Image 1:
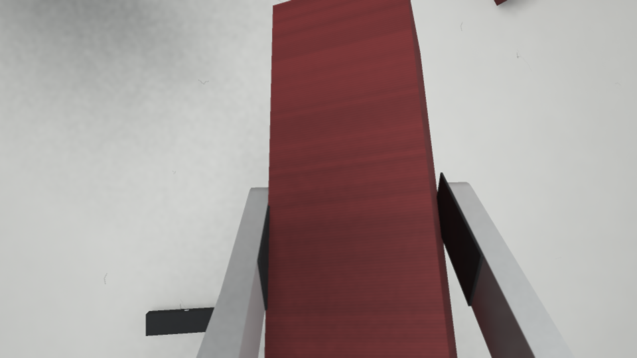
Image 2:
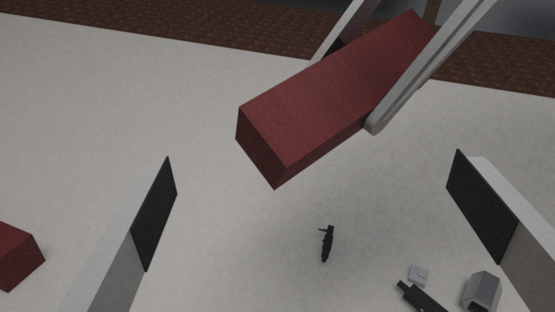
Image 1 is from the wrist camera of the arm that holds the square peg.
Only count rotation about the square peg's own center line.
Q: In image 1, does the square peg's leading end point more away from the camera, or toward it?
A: away

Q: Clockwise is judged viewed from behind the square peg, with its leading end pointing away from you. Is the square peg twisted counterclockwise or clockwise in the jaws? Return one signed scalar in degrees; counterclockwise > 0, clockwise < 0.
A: 18

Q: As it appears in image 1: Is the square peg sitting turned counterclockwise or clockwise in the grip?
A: counterclockwise
